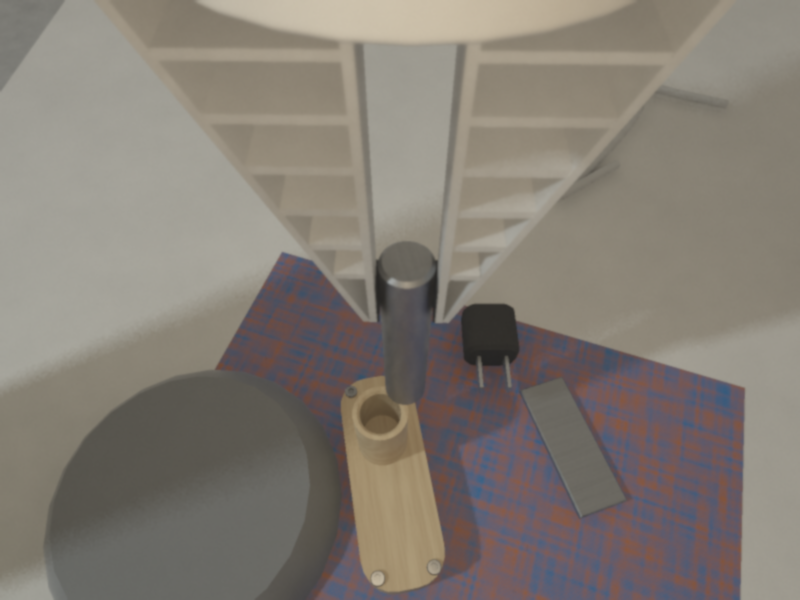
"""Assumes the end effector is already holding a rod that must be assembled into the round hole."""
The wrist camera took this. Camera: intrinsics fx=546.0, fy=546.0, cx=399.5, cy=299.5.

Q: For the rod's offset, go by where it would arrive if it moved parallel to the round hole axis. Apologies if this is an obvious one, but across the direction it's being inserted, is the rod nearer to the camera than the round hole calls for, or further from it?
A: further
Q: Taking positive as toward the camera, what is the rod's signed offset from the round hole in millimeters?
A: -4.1 mm
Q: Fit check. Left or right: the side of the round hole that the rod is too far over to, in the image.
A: Right
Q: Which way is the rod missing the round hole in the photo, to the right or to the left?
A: It's missing it to the right.
